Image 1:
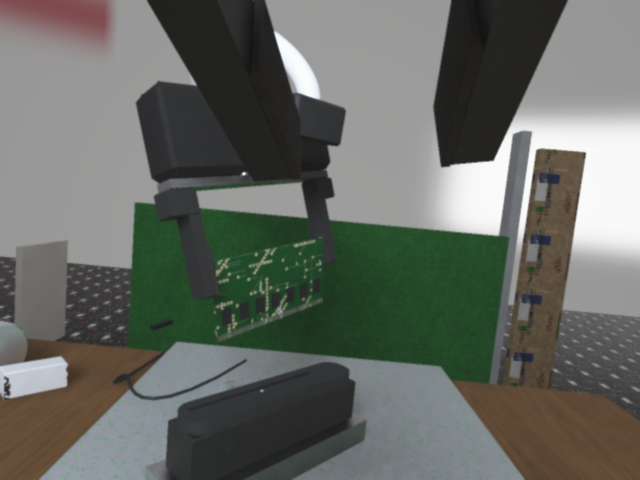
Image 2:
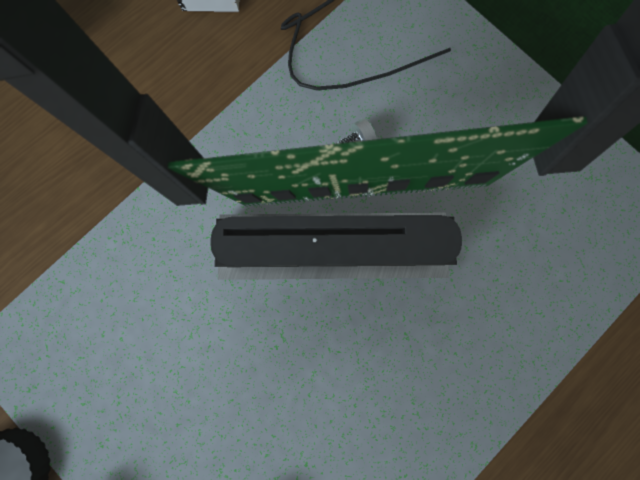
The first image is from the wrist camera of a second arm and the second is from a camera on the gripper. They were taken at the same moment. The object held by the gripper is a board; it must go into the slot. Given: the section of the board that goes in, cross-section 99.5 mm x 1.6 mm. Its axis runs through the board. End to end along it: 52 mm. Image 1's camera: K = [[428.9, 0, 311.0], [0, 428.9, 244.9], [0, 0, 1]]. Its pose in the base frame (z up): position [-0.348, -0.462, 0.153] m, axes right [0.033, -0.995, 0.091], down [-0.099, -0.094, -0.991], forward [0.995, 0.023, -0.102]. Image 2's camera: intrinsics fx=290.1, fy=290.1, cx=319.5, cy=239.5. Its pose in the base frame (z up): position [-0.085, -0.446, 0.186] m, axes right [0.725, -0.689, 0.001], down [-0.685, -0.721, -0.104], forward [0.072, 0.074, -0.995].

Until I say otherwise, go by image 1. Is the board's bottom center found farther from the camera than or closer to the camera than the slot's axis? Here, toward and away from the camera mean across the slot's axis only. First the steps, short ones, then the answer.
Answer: Bottom at (275, 319), slot at (257, 388)
Gap along the axis ≈ 42.1 mm
Pushed straight in, it lands at (270, 376)
Its miss has a component of 12.2 px farther from the camera
Scale that way ≈ 0.61 px/mm
Offset = 12.2 / 0.61 = 20.0 mm
Answer: farther

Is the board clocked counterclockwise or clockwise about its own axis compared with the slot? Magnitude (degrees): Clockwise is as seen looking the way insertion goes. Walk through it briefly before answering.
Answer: Across its bottom, its midline runs from (220, 341) to (320, 302)
Matched to the slot, that would run from (218, 340) to (321, 303)
So it's rolled about 2° counterclockwise
Answer: counterclockwise, 2°

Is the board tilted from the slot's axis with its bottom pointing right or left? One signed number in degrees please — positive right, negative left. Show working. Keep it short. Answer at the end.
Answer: Bottom at (275, 319)
50 mm back along its center line: (274, 251)
If it were straight, that would be at (281, 250)
The difference has a component of 7.3 px left
At about 1.45 px/mm, that's 7.3 / 1.45 = 5.0 mm
Its tail end leans asin(5.0 / 50) = 6° that way, so its bottom points right
Answer: 6

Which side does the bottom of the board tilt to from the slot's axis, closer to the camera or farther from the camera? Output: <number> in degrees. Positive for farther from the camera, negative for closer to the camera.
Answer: 6
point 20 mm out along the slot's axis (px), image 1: (259, 359)
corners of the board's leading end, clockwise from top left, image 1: (219, 340), (319, 302), (320, 303), (220, 341)
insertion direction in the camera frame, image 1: [-0.09, 0.99, 0.10]
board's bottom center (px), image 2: (359, 195)
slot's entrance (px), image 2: (314, 231)
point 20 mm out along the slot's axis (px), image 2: (313, 225)
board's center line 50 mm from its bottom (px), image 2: (356, 147)
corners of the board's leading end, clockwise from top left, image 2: (251, 202), (479, 183), (479, 187), (251, 206)
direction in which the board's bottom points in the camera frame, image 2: [0.15, 0.08, 0.99]
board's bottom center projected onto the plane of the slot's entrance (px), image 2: (349, 214)

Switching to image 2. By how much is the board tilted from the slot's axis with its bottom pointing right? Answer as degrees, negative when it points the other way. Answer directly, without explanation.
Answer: 9

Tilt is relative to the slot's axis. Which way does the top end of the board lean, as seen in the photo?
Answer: Left
